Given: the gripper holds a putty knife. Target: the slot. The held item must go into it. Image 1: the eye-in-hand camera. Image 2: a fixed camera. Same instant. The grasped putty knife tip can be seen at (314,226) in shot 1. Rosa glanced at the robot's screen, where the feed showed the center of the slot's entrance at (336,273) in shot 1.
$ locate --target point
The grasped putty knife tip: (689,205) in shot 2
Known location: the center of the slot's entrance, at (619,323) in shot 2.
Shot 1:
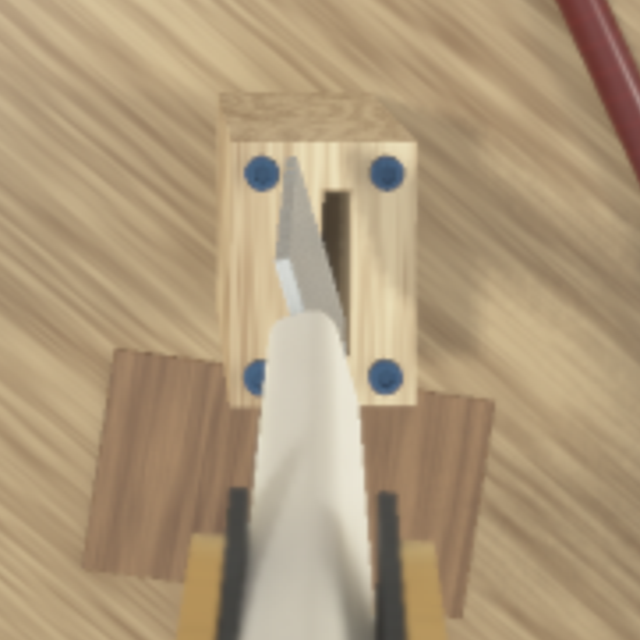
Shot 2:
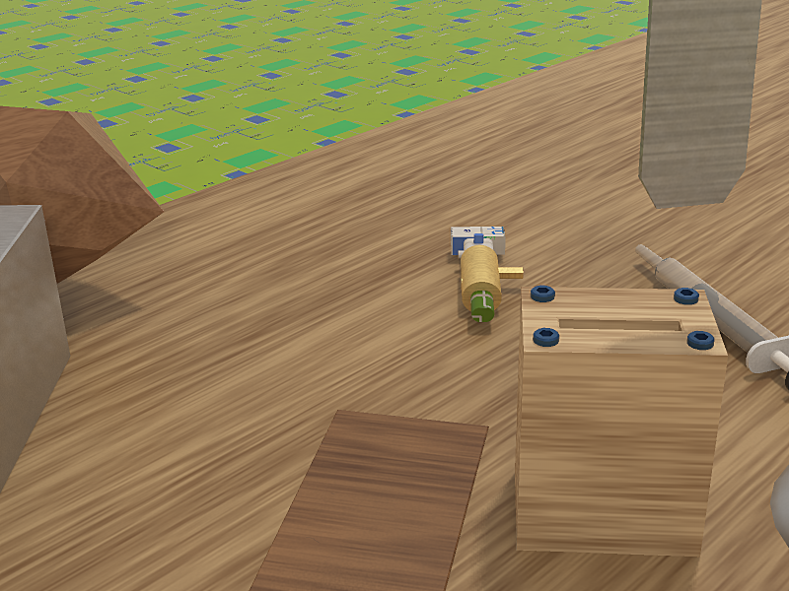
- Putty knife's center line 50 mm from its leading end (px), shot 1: (314,316)
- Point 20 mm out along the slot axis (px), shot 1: (349,303)
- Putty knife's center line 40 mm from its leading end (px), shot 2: (703,36)
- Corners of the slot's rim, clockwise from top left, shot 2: (558,317), (679,319), (682,329), (559,327)
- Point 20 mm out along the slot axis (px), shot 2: (625,251)
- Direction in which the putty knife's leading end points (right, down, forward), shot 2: [0.02, 0.93, 0.38]
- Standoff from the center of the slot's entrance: 2.9 cm
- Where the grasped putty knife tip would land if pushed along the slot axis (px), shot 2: (677,311)
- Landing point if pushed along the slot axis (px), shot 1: (298,189)

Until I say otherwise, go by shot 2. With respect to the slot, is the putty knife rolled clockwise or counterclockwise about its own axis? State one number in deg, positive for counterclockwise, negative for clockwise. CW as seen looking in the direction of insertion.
17

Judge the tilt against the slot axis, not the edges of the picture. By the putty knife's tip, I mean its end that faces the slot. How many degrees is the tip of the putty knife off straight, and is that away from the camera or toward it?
6°, toward the camera

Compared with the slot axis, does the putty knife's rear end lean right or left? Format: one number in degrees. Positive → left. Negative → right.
1

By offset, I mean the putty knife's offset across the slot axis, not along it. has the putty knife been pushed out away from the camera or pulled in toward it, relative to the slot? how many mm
pushed out away from the camera, 9 mm
